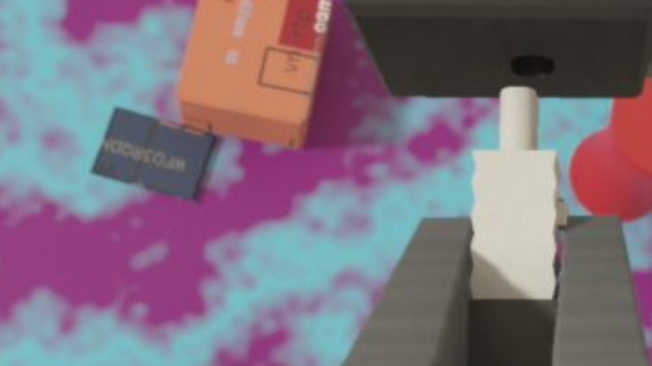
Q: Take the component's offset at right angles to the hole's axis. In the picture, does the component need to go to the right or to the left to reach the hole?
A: It needs to go to the right.

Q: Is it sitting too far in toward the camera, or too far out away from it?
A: Too far in toward the camera
